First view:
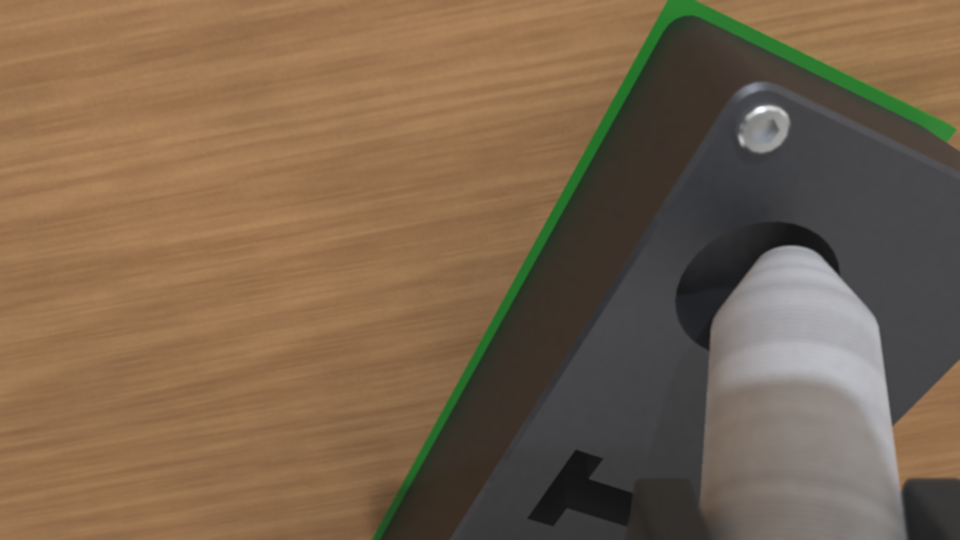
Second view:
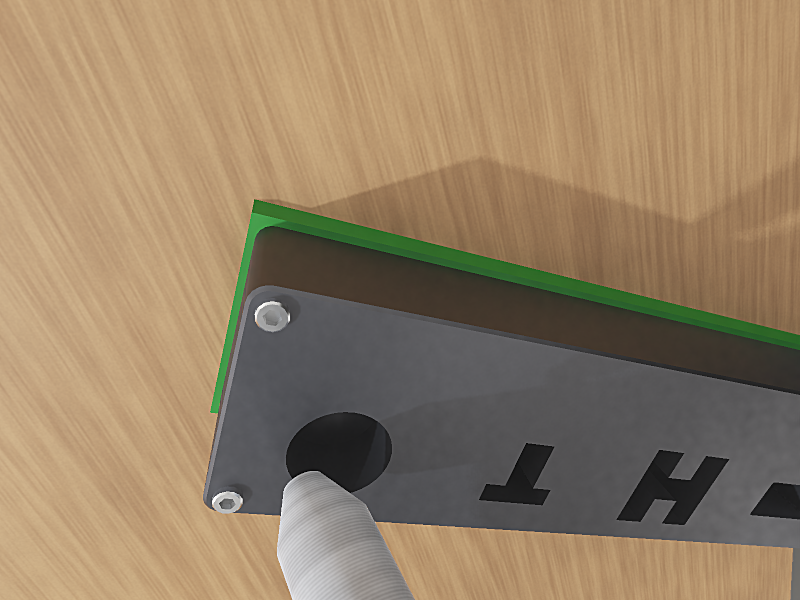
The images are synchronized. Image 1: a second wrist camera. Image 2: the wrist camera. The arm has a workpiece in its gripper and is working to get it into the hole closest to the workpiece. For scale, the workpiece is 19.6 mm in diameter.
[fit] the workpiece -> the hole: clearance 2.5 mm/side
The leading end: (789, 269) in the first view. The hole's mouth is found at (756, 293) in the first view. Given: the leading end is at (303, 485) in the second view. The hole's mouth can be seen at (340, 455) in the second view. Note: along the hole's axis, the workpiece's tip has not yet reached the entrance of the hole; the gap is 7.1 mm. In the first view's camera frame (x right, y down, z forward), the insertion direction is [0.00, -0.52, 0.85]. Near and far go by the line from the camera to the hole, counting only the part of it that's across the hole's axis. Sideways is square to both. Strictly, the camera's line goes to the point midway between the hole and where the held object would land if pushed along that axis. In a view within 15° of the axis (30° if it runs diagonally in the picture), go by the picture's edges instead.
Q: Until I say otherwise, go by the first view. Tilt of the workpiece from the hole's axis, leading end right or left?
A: Right
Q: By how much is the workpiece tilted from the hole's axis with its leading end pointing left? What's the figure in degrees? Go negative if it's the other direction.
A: -22
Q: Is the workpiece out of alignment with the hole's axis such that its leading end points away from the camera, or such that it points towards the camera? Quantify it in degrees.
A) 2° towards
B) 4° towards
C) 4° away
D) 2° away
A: B
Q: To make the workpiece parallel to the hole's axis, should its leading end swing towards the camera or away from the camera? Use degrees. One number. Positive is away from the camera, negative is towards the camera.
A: 4
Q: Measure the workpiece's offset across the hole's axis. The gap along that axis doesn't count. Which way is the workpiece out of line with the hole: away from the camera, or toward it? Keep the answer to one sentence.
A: It is out of line toward the camera.
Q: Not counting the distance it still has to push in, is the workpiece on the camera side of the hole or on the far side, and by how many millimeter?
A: On the camera side, 7 mm.
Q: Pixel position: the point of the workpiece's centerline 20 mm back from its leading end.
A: (793, 388)
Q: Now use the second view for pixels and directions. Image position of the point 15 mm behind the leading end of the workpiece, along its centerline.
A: (330, 546)
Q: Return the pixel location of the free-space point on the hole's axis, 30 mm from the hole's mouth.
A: (356, 570)
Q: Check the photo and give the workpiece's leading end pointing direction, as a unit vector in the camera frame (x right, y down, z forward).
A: [-0.48, -0.57, 0.67]
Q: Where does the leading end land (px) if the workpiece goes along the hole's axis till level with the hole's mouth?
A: (302, 462)
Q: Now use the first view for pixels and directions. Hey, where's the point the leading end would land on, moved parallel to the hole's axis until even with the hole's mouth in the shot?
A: (771, 244)
